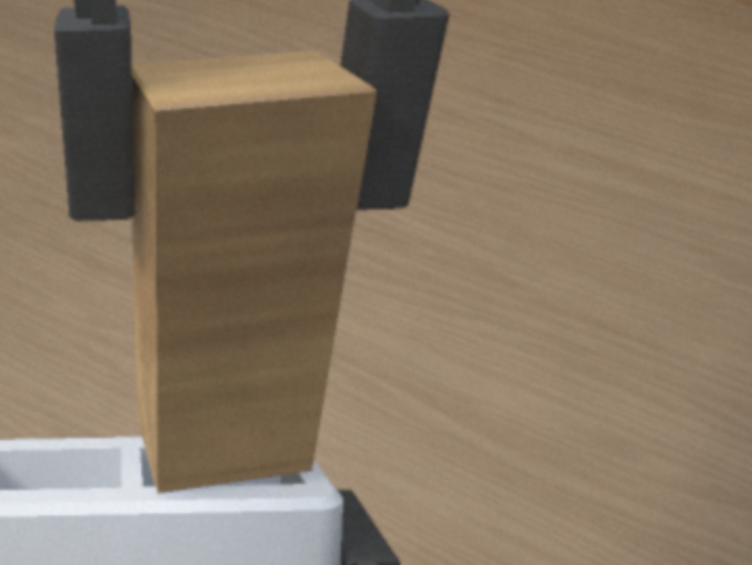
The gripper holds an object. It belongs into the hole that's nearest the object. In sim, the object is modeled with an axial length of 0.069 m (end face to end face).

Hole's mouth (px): (216, 464)
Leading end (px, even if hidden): (220, 445)
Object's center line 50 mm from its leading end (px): (235, 203)
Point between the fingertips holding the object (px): (233, 198)
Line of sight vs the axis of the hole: 69°
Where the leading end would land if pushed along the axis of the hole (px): (220, 470)
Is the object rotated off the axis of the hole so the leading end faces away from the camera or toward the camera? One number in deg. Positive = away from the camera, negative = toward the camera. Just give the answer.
24
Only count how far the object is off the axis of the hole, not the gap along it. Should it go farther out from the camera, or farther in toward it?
Farther out from the camera, 3.2 mm.
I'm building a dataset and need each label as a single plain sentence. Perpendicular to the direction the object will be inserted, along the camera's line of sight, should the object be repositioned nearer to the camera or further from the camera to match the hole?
It should be repositioned further from the camera.
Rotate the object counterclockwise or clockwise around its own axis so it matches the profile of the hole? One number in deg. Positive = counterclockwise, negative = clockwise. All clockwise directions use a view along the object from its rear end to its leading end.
-8
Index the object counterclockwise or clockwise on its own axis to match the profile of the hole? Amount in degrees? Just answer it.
Clockwise, 8°
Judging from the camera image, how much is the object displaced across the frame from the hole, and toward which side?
0.7 mm toward the right
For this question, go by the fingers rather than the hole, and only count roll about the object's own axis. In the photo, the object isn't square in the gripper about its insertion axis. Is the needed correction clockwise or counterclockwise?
Clockwise
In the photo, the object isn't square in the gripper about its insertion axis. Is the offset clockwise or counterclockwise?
Counterclockwise
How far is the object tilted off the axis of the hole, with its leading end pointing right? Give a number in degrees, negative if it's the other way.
-2
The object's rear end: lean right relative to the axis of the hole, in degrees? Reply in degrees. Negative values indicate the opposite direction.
2
